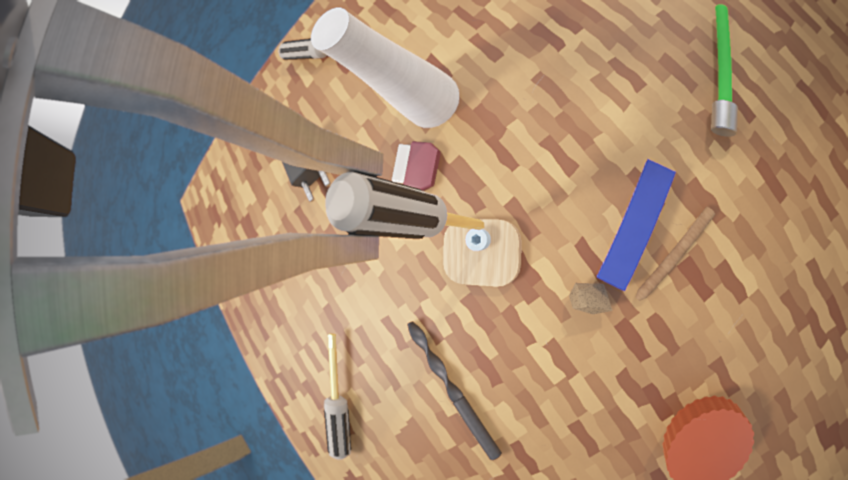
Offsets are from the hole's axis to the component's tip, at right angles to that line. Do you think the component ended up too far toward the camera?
Yes

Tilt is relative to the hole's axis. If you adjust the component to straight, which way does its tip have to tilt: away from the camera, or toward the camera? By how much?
Away from the camera, 4 degrees

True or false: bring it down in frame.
True

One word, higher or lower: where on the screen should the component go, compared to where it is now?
lower
